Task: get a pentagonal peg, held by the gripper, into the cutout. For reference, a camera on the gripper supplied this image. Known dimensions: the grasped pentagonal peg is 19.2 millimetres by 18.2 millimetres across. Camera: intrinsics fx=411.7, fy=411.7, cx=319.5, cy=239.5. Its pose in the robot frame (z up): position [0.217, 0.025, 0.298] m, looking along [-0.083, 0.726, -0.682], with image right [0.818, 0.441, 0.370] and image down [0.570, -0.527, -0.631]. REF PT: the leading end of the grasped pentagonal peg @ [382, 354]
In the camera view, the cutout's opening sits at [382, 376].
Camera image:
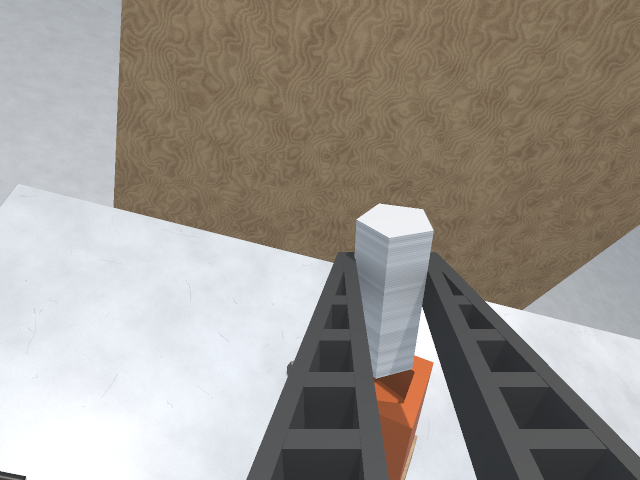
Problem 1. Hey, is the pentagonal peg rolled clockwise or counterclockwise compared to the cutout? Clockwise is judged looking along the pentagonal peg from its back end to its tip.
counterclockwise

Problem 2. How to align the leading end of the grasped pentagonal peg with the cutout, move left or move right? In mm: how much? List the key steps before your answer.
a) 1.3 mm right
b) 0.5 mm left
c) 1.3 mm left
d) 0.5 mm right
Tip at [382, 354], cutout at [382, 376]
Gap along the axis ≈ 19.1 mm
Pushed straight in, it lands at [377, 390]
Its miss has a component of 3.9 px left
Scale that way ≈ 2.97 px/mm
Offset = 3.9 / 2.97 = 1.3 mm
=> a

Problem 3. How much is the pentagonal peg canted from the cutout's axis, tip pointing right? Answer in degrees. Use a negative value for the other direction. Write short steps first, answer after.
Tip at [382, 354]
30 mm back along its center line: [390, 274]
If it were straight, that would be at [392, 282]
The difference has a component of 3.2 px left
At about 3.75 px/mm, that's 3.2 / 3.75 = 0.9 mm
Its back end leans asin(0.9 / 30) = 2° that way, so its tip points right
=> 2

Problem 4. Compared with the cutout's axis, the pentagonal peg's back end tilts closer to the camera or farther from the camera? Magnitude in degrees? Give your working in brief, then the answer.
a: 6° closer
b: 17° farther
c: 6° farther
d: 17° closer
If it were straight, the pentagonal peg would be seen about 39° from end-on
It's seen about 45° from end-on
Its back end leans 45 - 39 = 6° farther from the camera, so its tip points closer to the camera
=> c

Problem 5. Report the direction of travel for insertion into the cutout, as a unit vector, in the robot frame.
[0.41, 0.00, -0.91]

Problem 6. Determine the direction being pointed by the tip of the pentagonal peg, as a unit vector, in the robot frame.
[0.45, -0.10, -0.89]

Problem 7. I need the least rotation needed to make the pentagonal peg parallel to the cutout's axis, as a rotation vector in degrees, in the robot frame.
[5, 3, 2]

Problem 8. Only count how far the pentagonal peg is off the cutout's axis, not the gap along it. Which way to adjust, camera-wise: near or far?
Far.

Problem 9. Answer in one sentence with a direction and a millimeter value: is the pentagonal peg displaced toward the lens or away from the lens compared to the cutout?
It is displaced 6.0 mm toward the lens.

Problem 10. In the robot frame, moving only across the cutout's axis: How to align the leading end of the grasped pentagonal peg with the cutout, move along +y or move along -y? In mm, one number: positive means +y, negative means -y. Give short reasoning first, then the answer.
Move right ≈ 1.3 mm, along [0.89, 0.21, 0.40]
Move farther from the camera ≈ 6.0 mm, along [-0.20, 0.98, -0.09]
y: 1.3 × 0.21 + 6.0 × 0.98 = 6.2 mm
=> 6.2

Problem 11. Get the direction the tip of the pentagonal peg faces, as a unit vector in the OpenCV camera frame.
[0.00, 0.87, 0.50]

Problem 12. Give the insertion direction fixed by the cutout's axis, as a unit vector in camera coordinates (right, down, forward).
[0.00, 0.81, 0.59]

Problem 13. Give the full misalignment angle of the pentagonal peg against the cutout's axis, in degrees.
6°
